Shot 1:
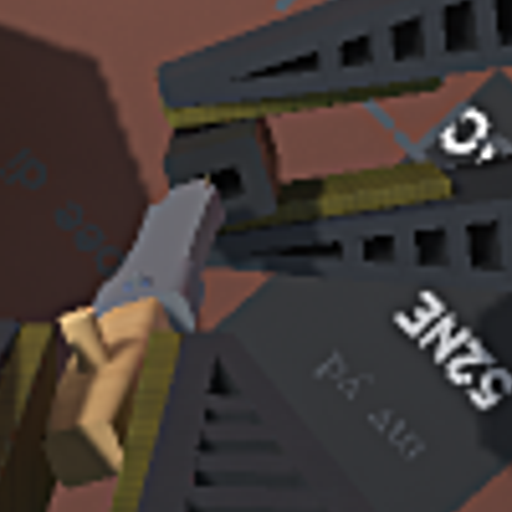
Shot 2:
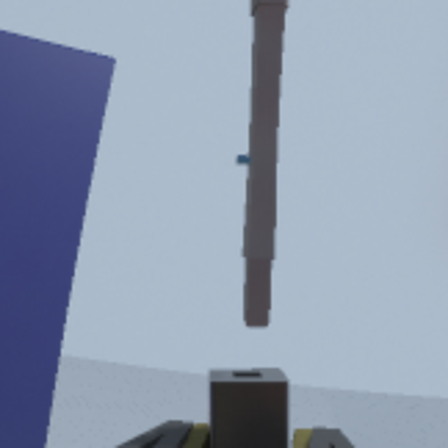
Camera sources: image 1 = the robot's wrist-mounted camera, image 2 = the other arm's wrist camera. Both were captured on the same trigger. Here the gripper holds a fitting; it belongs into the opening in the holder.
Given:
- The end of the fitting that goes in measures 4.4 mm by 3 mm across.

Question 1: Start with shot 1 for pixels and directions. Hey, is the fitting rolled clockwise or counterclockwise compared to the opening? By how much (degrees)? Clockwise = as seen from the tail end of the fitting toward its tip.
Hard to tell from this view: probably between 16° clockwise and 15° counterclockwise. I'd look again from closer, or from another side.
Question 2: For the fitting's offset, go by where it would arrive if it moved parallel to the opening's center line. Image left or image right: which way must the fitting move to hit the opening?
Image right
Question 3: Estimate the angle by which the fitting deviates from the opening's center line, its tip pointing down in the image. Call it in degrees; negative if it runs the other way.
2
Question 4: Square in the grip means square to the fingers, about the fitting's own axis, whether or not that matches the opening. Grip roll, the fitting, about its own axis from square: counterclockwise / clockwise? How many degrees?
Unclear from this view: somewhere between 10° counterclockwise and 41° counterclockwise. I'd look again from closer, or from another side.
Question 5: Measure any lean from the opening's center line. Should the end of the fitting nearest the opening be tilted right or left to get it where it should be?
left
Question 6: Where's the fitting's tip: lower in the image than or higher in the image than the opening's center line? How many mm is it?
Higher, 0.6 mm
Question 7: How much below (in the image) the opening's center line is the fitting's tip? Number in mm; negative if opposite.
-0.6
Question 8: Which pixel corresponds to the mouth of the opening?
x=219, y=186
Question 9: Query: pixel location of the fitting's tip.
x=194, y=193
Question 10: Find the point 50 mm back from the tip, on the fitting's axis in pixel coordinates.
x=142, y=318
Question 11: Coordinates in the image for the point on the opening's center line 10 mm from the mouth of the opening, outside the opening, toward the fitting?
x=215, y=208
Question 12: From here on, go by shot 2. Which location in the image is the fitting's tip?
x=255, y=326
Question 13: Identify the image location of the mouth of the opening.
x=247, y=374
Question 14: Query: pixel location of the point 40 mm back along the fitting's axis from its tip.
x=268, y=19
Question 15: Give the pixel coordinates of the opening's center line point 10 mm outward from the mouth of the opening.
x=247, y=296
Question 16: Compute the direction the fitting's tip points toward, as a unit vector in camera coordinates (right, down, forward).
[-0.03, 0.98, -0.19]
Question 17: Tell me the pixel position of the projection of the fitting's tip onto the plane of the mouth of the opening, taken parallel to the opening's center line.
x=256, y=372
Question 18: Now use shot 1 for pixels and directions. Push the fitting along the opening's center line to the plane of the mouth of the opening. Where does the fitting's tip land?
x=197, y=180
